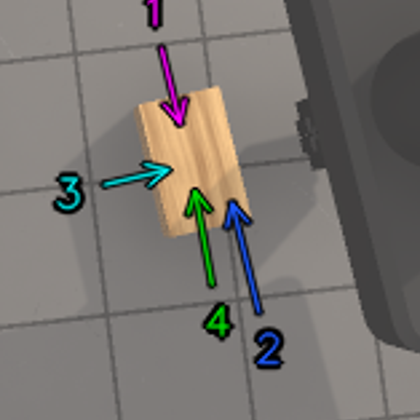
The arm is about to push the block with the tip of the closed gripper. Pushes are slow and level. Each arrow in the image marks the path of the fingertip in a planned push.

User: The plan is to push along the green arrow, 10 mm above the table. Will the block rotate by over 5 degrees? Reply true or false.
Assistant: false
